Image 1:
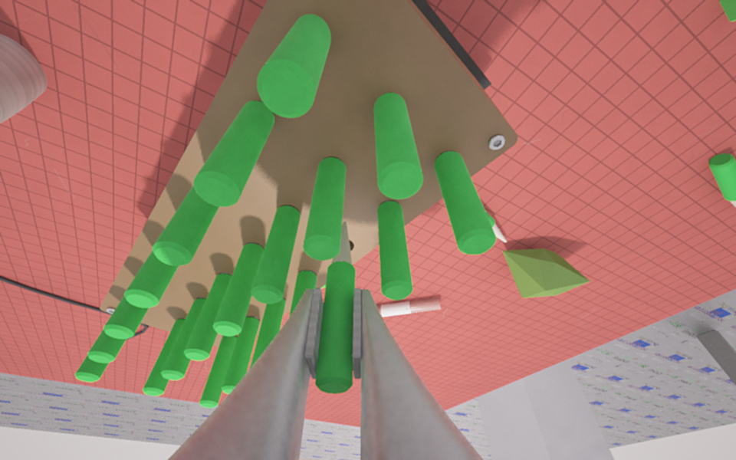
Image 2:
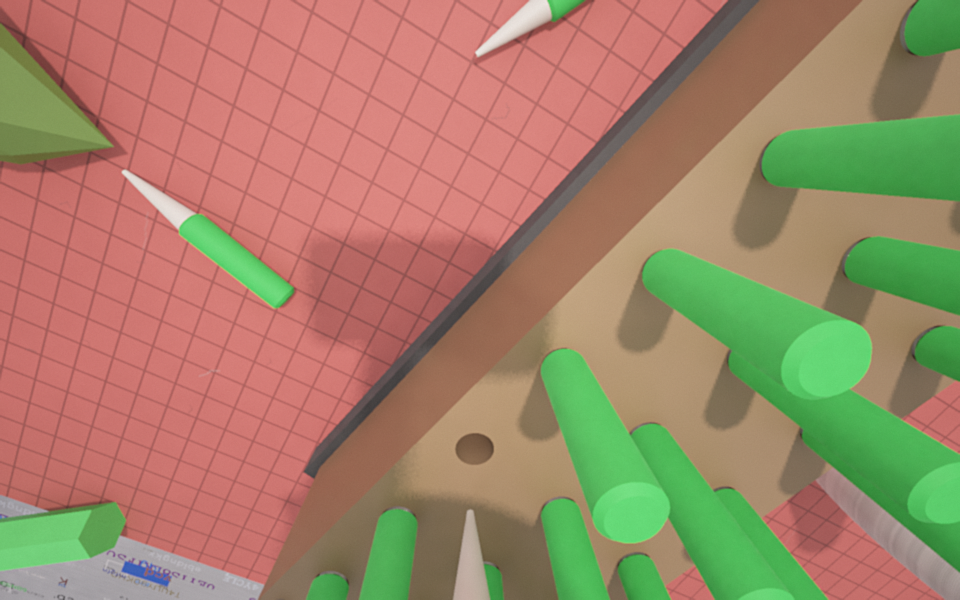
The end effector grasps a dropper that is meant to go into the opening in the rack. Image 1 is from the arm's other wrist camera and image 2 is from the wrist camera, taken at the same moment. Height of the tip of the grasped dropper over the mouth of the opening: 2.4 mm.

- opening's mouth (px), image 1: (344, 245)
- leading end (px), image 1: (344, 222)
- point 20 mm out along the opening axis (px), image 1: (341, 285)
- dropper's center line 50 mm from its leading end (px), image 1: (335, 355)
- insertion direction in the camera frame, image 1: [0.00, -0.70, 0.72]
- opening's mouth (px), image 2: (474, 449)
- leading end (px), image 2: (470, 512)
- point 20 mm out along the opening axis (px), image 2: (477, 529)
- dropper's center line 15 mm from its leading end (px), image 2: (471, 578)
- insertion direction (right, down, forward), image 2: [-0.02, -0.33, 0.94]
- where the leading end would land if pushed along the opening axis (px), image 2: (470, 503)
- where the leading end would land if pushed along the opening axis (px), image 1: (344, 218)

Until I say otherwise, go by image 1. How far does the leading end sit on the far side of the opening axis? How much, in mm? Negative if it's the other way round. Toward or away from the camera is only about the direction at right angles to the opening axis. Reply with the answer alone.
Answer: -15.1

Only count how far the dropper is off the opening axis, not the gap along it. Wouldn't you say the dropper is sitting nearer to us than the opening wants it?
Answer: Yes
